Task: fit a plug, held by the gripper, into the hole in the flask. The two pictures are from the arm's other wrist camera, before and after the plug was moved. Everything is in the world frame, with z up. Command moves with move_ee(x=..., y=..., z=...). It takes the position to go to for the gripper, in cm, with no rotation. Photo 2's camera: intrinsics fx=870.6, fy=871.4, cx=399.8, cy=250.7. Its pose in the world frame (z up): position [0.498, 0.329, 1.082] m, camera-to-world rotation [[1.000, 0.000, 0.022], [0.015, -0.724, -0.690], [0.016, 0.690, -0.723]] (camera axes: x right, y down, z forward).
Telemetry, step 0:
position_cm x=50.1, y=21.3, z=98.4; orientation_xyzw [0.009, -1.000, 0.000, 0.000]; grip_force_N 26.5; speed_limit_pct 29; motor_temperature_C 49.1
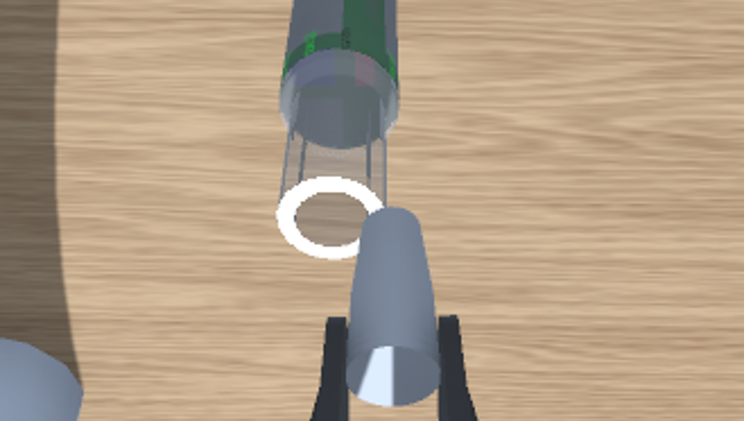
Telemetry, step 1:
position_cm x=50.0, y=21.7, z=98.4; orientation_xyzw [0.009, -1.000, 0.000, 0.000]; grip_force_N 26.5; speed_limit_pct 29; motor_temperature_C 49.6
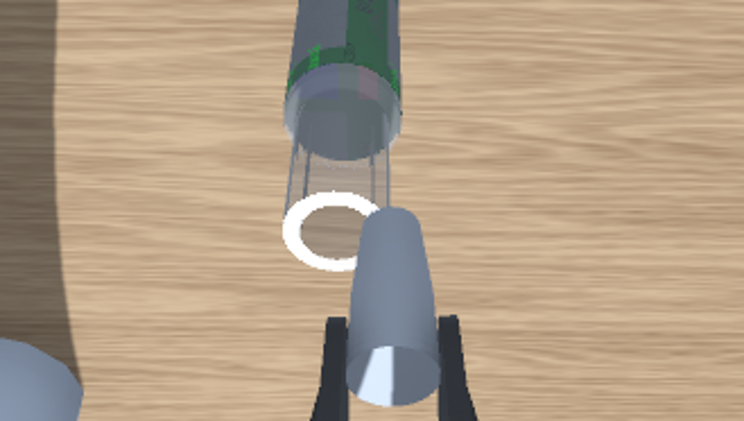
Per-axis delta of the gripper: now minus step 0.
x=-0.1, y=0.4, z=0.0

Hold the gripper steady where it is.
move_ee(x=50.0, y=21.7, z=98.4)

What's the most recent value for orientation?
[0.009, -1.000, 0.000, 0.000]
